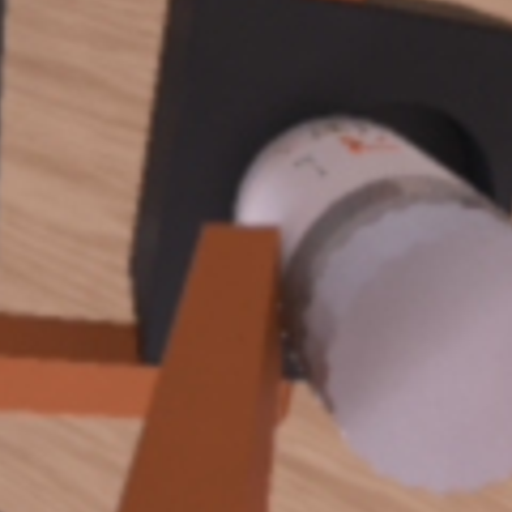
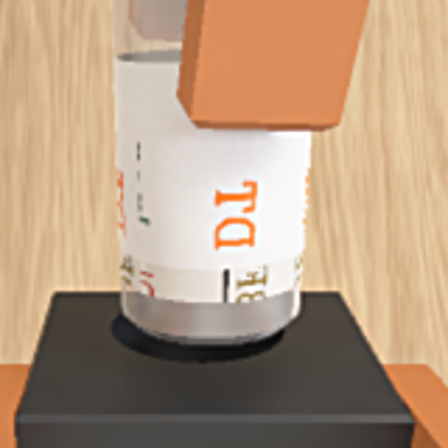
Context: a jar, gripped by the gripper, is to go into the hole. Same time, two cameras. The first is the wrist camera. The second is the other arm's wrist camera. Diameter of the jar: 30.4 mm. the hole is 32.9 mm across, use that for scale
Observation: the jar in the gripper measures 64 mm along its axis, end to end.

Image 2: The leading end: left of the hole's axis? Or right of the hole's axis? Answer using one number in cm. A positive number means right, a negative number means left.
0.22

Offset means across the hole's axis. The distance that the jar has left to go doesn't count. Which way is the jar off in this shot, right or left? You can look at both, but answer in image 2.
It's off to the right.

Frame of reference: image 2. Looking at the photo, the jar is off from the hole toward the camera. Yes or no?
Yes

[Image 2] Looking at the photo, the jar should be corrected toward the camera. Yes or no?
No

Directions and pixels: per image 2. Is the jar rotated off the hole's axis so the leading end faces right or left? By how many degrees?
Right, 1°

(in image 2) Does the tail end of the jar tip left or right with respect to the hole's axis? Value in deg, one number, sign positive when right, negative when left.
-1
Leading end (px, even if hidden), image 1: [334, 215]
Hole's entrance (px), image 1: [394, 205]
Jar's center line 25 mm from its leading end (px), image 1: [373, 261]
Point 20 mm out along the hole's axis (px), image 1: [426, 240]
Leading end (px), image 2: [209, 315]
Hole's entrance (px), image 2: [197, 326]
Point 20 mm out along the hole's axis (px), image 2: [200, 222]
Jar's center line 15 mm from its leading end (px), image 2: [210, 230]
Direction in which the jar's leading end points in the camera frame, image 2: [0.03, 0.88, 0.47]
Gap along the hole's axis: 0.65 cm
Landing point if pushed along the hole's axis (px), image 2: [208, 349]
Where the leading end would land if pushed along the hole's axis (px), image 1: [326, 205]
